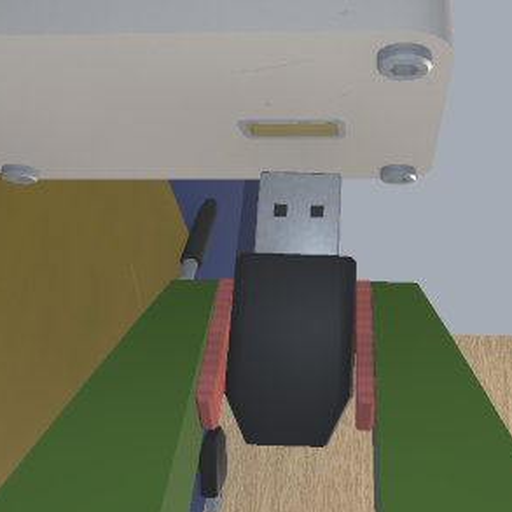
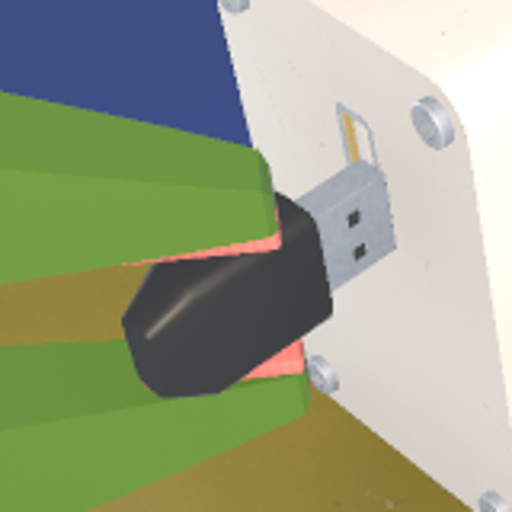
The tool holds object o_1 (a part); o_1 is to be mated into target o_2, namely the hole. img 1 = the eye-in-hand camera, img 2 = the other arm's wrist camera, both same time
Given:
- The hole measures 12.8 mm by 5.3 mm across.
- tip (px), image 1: (301, 175)
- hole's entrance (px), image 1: (292, 129)
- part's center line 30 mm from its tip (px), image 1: (289, 393)
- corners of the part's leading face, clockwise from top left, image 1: (260, 171), (341, 173), (341, 180), (263, 177)
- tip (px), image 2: (379, 203)
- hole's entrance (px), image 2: (362, 161)
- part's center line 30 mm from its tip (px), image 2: (184, 332)
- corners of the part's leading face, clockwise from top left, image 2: (360, 156), (386, 173), (397, 249), (373, 232)
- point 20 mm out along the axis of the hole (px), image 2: (229, 234)
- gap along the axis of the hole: 0.40 cm
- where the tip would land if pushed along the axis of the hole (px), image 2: (405, 188)
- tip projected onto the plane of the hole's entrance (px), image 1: (302, 150)

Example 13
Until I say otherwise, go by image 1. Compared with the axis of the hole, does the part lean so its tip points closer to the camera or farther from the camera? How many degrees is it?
closer, 4 deg

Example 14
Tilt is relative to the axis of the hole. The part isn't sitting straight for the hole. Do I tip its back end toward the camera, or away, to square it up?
Toward

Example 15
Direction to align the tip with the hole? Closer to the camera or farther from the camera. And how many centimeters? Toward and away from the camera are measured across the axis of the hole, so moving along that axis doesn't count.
closer, 0.87 cm

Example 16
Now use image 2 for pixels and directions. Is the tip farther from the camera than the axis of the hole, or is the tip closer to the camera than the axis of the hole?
closer

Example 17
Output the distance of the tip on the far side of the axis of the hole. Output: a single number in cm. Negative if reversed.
-0.70

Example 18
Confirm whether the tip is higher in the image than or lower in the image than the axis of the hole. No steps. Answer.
lower

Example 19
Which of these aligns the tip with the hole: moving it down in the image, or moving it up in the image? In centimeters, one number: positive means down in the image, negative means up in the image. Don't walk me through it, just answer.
-0.54

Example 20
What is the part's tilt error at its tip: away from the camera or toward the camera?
The tip is off by 3° away from the camera.

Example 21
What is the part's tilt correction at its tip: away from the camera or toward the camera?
The tip needs 3° toward the camera.
